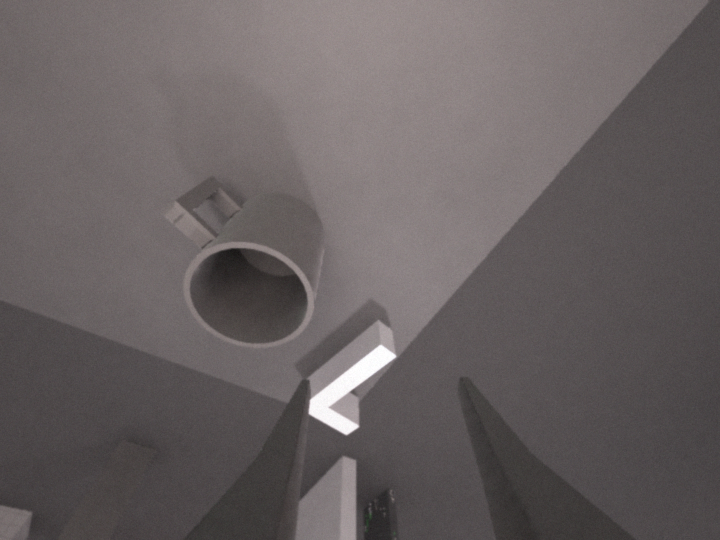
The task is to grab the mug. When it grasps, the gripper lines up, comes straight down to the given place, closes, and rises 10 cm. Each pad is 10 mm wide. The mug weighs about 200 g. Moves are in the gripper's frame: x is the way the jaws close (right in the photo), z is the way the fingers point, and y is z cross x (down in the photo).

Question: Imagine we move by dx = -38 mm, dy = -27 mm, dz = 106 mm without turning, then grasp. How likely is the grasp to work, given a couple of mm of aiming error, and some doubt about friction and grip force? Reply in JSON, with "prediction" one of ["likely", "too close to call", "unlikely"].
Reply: {"prediction": "unlikely"}

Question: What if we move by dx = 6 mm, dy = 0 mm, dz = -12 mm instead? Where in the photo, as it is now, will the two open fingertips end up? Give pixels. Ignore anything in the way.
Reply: (323, 411) and (483, 408)

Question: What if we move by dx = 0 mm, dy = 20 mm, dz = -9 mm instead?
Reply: (311, 438) and (457, 436)

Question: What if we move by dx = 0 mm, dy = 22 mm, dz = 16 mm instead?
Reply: (318, 391) and (443, 389)

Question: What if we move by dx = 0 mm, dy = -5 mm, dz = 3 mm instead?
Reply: (310, 372) and (458, 369)

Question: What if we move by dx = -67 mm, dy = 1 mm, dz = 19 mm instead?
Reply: (164, 356) and (297, 354)

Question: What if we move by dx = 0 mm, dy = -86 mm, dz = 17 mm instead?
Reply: (293, 152) and (482, 150)

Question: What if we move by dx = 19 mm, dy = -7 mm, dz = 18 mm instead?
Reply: (358, 341) and (493, 339)
